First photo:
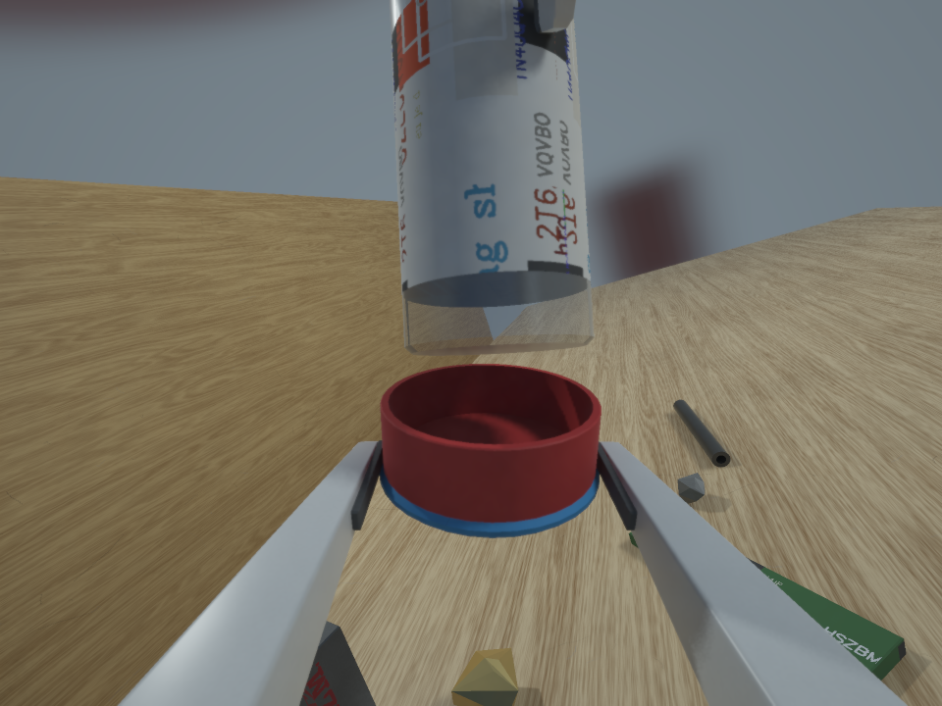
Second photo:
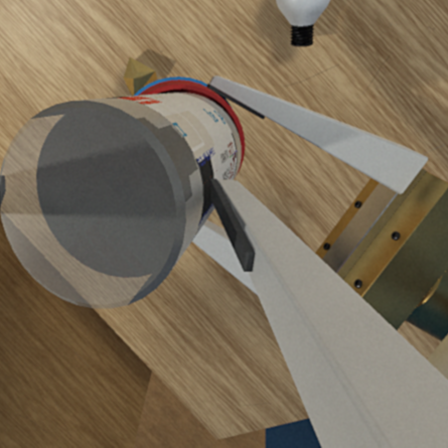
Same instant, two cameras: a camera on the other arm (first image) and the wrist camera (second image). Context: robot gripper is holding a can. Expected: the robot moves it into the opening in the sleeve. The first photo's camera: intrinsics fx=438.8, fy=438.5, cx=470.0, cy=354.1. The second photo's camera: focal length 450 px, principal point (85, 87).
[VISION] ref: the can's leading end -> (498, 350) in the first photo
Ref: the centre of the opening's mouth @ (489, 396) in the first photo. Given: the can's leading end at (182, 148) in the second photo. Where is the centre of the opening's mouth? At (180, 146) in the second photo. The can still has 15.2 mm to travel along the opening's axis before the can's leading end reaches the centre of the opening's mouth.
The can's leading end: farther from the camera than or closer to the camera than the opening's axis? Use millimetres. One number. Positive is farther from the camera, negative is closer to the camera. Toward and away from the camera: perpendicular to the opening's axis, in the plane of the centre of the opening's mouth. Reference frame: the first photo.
1.6

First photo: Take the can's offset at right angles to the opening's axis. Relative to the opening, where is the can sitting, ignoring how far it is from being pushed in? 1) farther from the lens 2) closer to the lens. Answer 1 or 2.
1

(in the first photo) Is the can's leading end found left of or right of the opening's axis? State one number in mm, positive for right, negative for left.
2.4

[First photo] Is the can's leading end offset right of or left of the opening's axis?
Right

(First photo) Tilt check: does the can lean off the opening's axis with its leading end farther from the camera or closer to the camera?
Closer
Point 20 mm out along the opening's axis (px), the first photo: (491, 336)
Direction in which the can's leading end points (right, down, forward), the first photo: [0.05, 1.00, -0.04]
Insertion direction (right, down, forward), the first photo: [-0.01, 0.96, 0.29]
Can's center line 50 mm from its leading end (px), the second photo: (155, 163)
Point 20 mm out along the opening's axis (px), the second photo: (183, 156)
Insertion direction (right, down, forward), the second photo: [0.13, -0.13, 0.98]
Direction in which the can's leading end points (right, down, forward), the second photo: [0.43, -0.01, 0.90]
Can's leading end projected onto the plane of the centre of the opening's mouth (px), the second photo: (180, 141)
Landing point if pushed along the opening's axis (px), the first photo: (497, 394)
